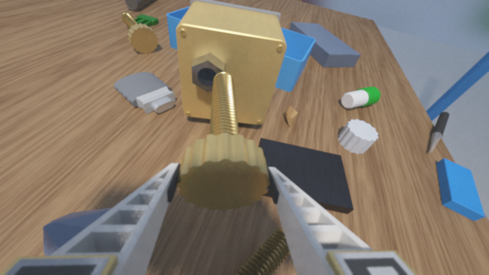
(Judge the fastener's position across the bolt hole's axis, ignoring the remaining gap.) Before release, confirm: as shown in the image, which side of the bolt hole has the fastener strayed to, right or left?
Right
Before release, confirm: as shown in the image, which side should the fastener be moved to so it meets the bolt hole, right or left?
Left
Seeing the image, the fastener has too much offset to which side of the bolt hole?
The right
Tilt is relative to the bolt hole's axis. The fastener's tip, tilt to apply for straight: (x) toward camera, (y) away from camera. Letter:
x
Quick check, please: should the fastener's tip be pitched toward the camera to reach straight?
Yes
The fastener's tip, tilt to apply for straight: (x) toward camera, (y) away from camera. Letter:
x
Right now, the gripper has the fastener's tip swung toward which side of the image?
Left
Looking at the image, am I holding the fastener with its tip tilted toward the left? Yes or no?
Yes
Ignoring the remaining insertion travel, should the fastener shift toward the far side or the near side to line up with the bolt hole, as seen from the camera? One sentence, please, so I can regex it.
It should shift toward the far side.
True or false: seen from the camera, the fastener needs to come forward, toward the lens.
False
